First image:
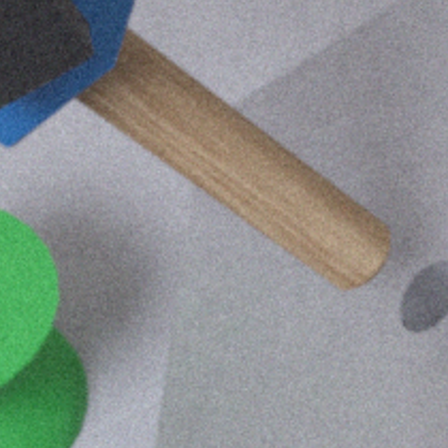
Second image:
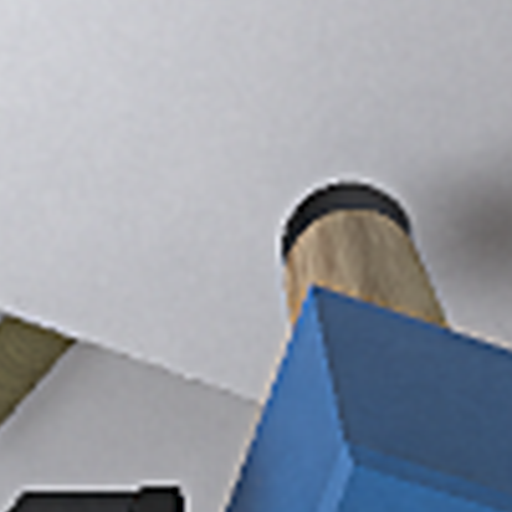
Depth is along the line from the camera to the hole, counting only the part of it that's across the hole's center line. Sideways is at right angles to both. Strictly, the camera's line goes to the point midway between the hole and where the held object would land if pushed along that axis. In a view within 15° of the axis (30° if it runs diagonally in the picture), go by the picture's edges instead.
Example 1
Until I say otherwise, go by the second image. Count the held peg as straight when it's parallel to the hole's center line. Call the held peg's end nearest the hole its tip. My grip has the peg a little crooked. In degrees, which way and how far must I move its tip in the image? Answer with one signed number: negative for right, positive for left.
-6°
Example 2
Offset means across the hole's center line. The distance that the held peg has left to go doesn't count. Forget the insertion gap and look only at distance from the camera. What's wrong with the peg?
Too close to the camera.
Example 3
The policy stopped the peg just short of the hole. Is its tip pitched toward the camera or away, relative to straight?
Its tip is pitched away from the camera.
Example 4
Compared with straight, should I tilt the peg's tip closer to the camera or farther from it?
Closer to the camera.
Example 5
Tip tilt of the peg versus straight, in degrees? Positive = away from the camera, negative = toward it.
+2°
